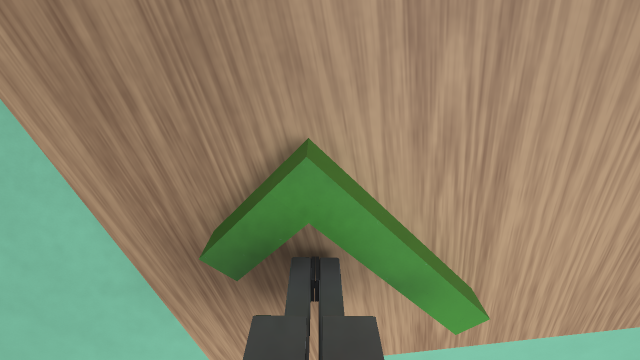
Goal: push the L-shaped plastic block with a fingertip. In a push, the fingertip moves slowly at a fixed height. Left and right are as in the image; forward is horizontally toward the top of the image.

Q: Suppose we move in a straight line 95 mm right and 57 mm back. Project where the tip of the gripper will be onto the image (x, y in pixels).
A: [469, 331]

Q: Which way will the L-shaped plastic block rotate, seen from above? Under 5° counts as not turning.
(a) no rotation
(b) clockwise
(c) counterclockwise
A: a
